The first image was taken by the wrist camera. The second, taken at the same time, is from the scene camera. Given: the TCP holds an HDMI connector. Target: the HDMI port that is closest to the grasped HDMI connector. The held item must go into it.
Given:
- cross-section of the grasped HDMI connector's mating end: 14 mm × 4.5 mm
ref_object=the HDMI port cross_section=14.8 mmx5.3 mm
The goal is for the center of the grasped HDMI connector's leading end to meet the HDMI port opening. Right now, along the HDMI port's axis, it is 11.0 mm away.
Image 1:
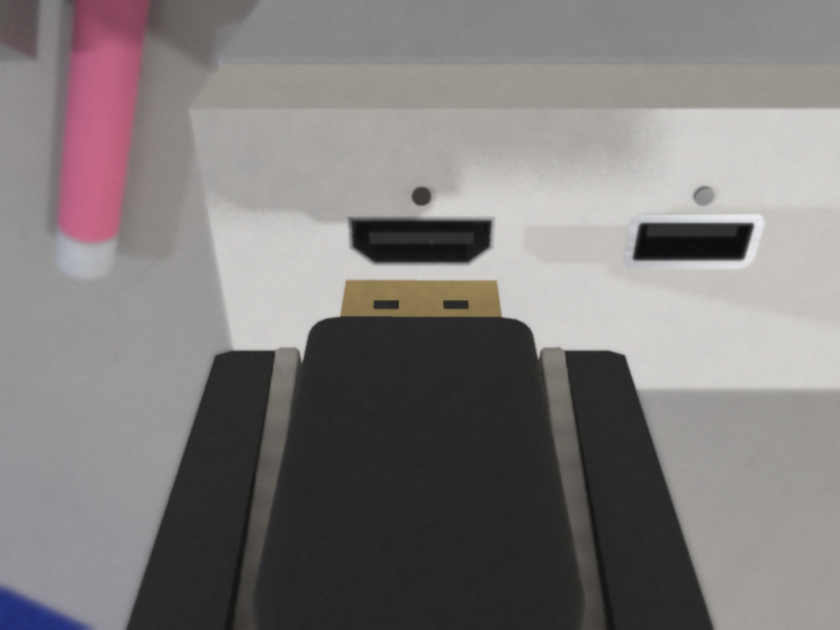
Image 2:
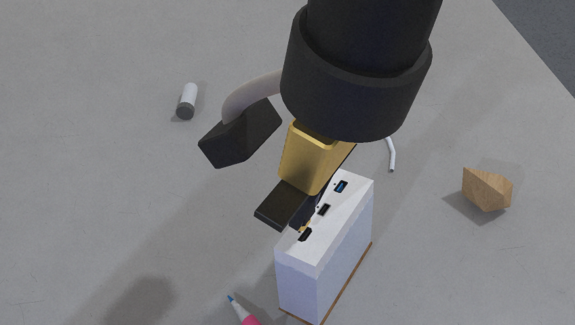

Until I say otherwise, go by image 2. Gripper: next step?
It's lined up and straight, so slide it straight in.
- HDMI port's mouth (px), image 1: [421, 241]
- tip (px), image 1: [421, 298]
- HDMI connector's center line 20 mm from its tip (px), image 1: [420, 453]
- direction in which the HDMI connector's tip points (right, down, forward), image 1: [0.01, -0.58, 0.81]
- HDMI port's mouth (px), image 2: [305, 234]
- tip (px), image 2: [305, 225]
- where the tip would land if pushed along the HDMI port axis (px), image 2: [305, 234]
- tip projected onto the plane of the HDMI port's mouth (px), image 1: [421, 241]
